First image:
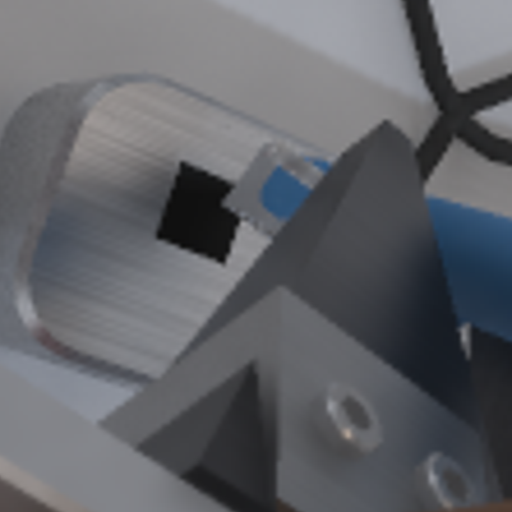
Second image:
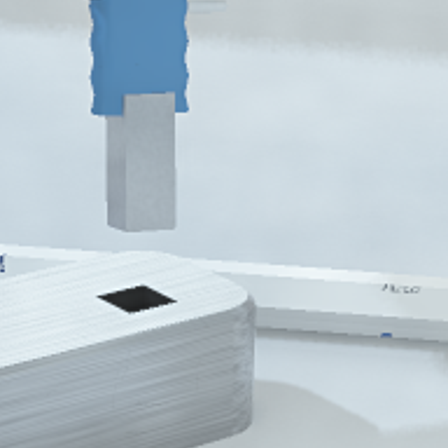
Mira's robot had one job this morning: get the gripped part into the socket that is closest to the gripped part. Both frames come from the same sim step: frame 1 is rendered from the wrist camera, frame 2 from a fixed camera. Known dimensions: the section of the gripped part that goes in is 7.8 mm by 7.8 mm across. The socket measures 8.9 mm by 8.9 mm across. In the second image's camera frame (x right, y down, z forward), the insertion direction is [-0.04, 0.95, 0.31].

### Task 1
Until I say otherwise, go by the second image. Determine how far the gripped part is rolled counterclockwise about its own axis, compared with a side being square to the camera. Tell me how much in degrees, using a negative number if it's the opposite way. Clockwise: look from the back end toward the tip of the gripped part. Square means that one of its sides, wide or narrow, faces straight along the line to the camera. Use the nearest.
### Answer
21.8

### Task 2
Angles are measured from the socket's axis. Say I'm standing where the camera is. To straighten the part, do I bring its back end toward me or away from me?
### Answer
Toward

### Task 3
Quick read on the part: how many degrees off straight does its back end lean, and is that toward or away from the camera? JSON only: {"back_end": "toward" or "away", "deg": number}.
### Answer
{"back_end": "away", "deg": 11.0}

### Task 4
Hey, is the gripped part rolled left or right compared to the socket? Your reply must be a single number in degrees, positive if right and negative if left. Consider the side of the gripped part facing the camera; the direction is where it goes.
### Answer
-13.3

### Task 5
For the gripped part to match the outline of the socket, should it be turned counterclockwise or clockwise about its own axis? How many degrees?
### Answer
13.3 deg counterclockwise

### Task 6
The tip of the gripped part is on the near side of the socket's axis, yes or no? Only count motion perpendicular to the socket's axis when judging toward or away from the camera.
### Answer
Yes

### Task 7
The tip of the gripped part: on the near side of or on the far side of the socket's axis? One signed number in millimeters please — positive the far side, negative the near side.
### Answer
-2.6
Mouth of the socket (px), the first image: [203, 213]
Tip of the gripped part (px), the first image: [270, 194]
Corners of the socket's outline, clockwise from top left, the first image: [181, 160], [250, 190], [225, 265], [154, 237]
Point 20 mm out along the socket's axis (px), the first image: [291, 214]
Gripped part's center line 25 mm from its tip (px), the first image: [360, 226]
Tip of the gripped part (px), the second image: [141, 227]
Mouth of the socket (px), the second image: [136, 299]
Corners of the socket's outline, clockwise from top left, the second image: [95, 296], [143, 284], [178, 301], [129, 313]
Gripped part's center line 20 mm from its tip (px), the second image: [139, 91]
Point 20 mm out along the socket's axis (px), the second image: [137, 170]
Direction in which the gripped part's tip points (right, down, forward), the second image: [0.00, 0.99, 0.13]
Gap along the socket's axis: 12.1 mm
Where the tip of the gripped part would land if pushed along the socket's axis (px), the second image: [140, 305]
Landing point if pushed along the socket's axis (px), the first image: [218, 195]

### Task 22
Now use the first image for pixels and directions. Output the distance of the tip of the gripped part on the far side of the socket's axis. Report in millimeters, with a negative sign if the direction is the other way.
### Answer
1.8

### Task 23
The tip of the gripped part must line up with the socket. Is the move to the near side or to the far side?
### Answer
Near side

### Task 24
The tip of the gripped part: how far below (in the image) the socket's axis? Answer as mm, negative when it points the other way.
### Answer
-2.0
